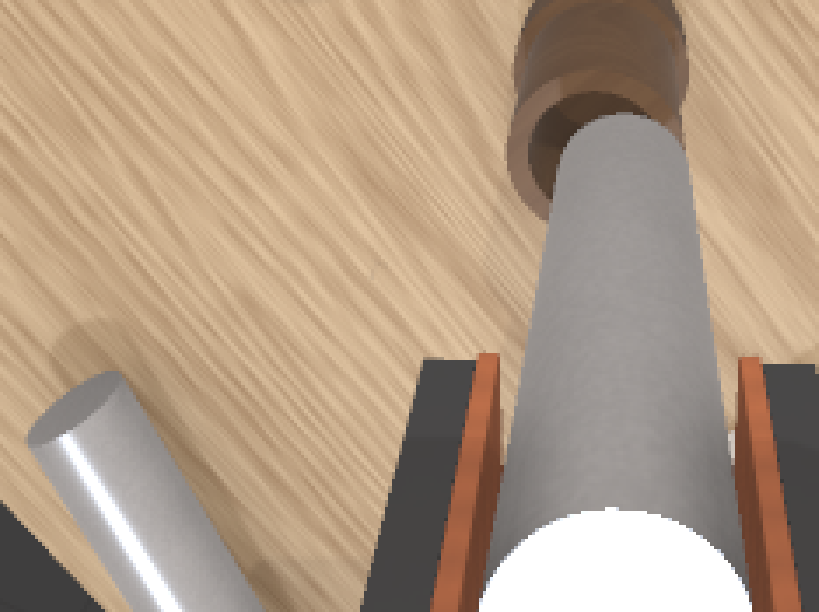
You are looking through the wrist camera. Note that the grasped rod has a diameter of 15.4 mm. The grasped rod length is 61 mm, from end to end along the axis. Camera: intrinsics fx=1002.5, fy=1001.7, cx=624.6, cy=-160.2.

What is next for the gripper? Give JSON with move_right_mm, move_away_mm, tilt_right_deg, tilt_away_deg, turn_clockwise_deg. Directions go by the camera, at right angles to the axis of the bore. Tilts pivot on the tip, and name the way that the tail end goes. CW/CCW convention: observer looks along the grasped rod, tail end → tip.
{"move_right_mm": -3.5, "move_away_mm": 2.3, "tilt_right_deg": 0, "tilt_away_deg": 6, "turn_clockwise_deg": 0}
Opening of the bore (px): (595, 154)
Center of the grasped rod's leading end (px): (624, 178)
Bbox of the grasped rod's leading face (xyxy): [557, 114, 690, 242]
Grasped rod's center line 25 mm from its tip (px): (622, 292)
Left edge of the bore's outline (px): (528, 152)
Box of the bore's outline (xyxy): [528, 91, 663, 216]
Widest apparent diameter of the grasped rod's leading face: 133 px
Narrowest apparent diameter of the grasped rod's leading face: 128 px
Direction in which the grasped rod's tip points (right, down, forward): [0.01, -0.08, 1.00]
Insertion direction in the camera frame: [0.00, -0.18, 0.98]
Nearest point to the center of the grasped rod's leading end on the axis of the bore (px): (593, 195)
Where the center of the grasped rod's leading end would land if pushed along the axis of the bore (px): (624, 139)
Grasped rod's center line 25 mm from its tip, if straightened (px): (622, 319)
